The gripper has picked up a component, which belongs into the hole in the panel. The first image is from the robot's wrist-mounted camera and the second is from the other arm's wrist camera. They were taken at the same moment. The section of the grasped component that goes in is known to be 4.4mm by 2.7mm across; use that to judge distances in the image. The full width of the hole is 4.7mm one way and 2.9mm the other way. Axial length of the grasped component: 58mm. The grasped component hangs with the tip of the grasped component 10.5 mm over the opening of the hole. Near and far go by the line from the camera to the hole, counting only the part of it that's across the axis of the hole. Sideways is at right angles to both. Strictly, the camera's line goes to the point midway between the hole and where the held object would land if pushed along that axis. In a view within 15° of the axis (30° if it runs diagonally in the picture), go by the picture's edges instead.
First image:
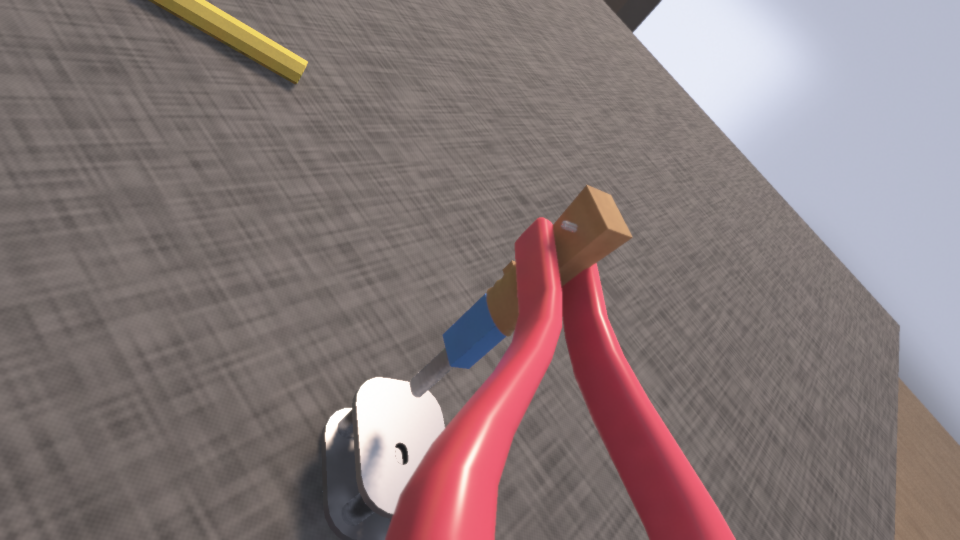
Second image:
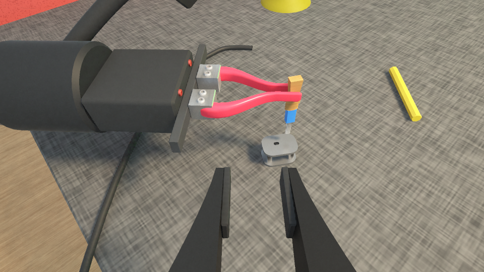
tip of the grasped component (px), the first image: [415, 388]
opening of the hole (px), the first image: [401, 453]
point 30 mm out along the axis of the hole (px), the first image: [484, 385]
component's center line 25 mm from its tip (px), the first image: [485, 324]
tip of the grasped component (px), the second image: [287, 132]
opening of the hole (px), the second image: [276, 143]
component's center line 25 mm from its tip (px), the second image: [290, 112]
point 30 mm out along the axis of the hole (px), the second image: [278, 120]
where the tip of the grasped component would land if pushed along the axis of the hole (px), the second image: [286, 140]
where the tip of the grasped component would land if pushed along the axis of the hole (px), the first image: [390, 411]
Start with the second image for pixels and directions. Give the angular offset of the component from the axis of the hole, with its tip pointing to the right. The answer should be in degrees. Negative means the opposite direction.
0
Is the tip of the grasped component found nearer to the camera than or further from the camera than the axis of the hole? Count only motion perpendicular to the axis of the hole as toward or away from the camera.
further
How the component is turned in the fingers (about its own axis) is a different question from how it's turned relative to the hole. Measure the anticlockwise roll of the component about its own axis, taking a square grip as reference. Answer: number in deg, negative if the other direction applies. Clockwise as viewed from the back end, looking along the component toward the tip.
17
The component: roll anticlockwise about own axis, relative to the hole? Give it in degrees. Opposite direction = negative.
4
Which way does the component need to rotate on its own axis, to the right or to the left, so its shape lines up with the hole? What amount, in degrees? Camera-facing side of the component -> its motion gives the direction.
4° left
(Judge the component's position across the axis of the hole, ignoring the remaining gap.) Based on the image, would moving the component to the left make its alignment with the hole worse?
No
